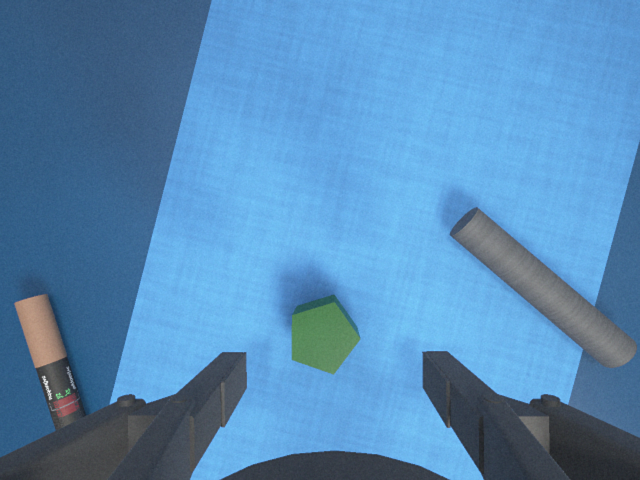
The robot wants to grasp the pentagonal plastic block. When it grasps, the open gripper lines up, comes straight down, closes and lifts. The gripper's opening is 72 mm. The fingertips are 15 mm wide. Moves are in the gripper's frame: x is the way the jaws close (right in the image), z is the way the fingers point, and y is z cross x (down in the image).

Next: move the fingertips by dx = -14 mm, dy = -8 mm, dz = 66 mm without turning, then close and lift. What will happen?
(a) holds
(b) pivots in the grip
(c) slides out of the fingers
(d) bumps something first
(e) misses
a
